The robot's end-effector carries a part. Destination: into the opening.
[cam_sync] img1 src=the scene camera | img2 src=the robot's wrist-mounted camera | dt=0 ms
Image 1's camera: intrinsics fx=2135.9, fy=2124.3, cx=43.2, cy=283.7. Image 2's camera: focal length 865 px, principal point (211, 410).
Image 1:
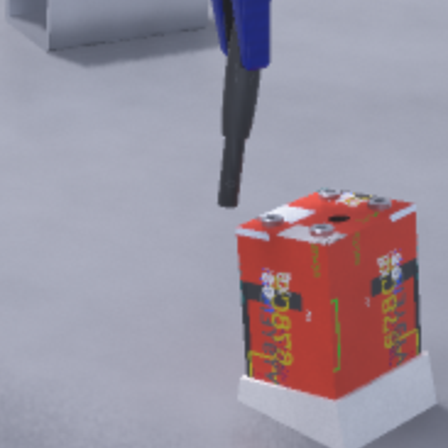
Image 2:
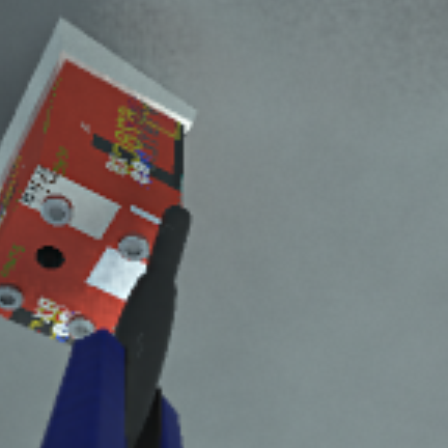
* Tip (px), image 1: (227, 205)
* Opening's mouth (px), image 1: (338, 218)
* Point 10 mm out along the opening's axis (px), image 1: (336, 174)
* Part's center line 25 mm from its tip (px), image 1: (241, 89)
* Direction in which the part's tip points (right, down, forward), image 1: [-0.09, 0.95, 0.30]
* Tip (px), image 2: (177, 216)
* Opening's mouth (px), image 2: (49, 257)
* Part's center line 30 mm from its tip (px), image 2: (132, 368)
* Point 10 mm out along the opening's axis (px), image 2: (41, 296)
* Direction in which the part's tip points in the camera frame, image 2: [0.17, -0.77, 0.61]
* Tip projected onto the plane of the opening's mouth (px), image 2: (178, 187)
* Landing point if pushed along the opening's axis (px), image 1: (229, 240)
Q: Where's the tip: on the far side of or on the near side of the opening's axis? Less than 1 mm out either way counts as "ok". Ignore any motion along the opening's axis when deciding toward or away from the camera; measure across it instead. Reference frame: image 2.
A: Near side
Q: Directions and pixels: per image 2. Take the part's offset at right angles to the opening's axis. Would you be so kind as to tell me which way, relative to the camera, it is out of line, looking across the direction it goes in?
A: Toward the camera
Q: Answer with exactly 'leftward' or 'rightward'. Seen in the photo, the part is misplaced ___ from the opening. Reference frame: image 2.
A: rightward
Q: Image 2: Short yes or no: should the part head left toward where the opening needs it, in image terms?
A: Yes
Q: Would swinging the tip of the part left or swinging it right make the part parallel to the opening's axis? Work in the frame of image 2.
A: Left
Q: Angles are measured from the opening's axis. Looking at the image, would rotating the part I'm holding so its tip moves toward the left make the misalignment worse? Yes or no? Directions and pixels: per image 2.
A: No
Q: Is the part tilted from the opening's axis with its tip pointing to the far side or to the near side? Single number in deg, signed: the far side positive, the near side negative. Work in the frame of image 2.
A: -7
